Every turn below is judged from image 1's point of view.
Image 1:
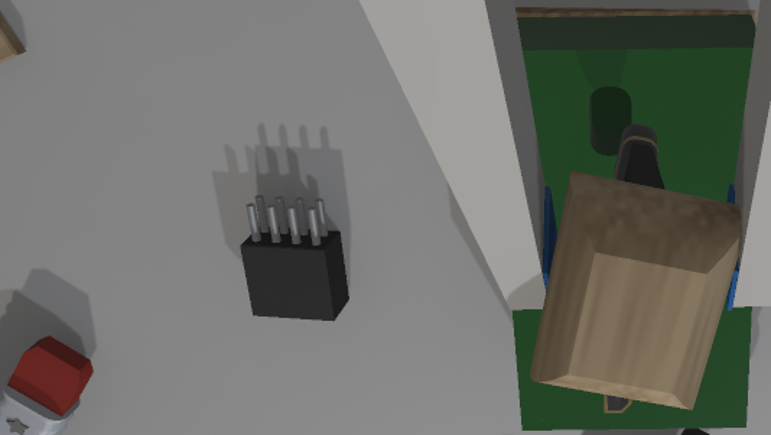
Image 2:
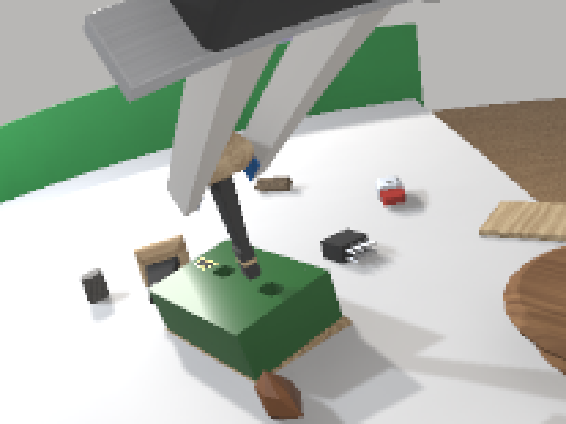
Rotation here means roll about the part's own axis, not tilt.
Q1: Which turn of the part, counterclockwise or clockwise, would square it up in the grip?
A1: counterclockwise

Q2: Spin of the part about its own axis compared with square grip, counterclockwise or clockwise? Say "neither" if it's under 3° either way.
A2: clockwise
